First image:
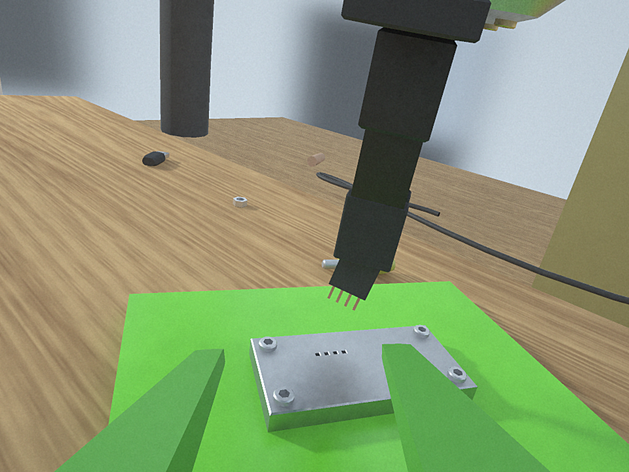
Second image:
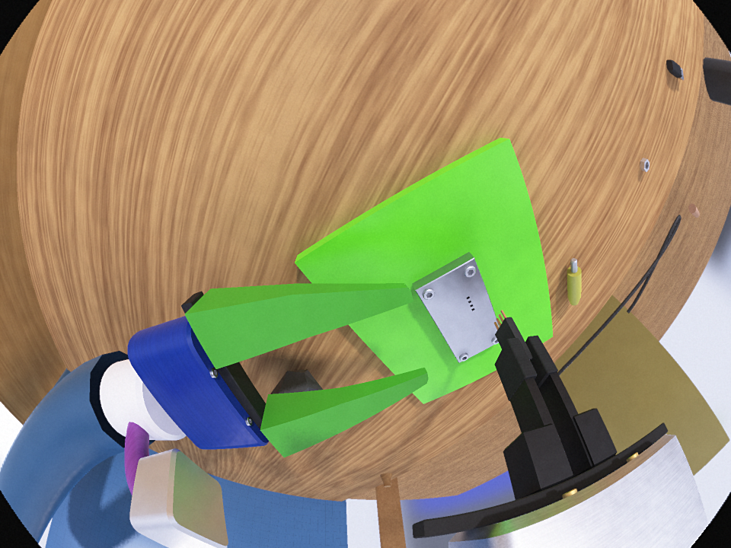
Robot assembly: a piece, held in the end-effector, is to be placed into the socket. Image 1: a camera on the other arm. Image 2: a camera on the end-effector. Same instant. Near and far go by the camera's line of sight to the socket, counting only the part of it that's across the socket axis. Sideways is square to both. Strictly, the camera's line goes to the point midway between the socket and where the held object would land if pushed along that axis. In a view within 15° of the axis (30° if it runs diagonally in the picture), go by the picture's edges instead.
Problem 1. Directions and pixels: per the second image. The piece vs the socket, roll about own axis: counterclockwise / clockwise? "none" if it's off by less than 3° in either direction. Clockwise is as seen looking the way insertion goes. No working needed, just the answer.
clockwise
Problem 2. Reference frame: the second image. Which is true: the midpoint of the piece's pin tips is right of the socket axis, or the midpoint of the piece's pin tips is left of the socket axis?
right
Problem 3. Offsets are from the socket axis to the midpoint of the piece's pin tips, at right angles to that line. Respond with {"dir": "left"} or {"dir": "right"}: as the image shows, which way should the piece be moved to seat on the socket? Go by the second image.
{"dir": "left"}
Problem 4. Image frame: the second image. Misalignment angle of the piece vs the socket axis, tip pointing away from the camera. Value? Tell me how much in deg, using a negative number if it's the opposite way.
-12
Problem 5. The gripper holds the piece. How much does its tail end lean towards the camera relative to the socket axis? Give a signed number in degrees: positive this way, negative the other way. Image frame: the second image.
-12
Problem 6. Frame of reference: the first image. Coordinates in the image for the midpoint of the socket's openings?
[331, 352]
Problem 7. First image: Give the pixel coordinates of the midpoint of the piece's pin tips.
[341, 303]
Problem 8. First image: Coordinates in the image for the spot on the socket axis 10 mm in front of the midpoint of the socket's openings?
[335, 331]
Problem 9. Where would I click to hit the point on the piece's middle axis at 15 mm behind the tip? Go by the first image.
[356, 271]
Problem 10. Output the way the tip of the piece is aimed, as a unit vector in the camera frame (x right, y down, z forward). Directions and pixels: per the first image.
[-0.35, 0.86, 0.37]
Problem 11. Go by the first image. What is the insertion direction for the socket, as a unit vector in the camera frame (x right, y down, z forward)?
[-0.14, 0.90, 0.41]
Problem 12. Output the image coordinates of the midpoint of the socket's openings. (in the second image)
[470, 304]
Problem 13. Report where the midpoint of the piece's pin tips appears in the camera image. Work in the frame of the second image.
[498, 316]
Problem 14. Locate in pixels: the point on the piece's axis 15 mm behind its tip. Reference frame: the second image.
[509, 338]
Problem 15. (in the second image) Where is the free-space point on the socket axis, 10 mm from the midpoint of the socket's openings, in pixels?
[477, 314]
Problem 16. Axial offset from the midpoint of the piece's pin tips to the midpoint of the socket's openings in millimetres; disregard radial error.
14.6 mm
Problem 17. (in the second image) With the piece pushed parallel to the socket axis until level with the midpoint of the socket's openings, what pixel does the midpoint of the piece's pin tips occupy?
[487, 301]
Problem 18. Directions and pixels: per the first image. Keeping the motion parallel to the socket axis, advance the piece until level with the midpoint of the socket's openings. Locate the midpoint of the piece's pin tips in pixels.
[335, 334]
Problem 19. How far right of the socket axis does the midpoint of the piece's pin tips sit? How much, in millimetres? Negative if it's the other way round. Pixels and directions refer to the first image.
0.2
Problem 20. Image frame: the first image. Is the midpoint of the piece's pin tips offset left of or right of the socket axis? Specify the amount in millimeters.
right, 0.2 mm
